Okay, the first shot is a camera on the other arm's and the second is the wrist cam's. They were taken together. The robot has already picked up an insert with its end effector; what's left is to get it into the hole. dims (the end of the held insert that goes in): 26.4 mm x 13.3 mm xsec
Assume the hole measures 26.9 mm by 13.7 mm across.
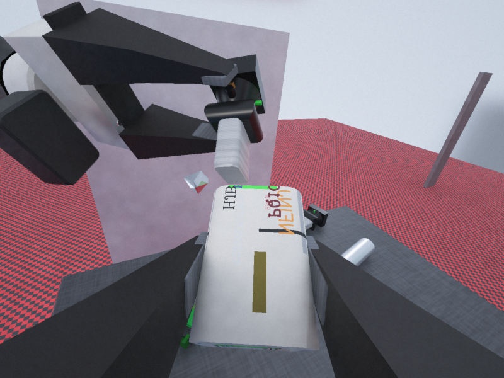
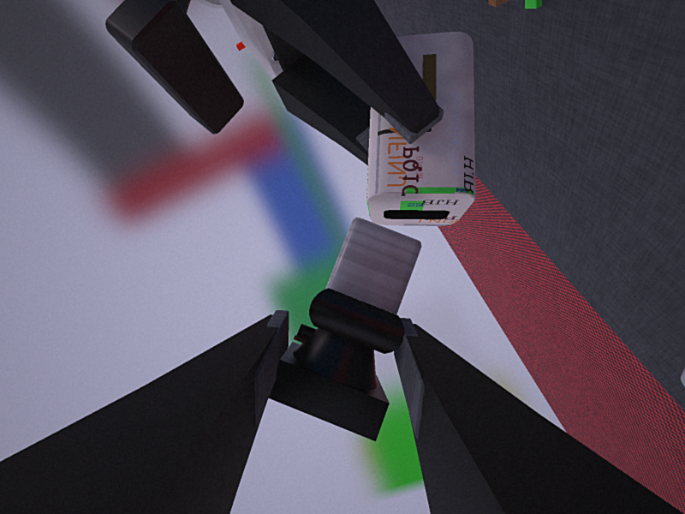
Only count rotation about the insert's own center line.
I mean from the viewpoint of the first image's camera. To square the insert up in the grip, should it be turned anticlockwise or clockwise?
Clockwise
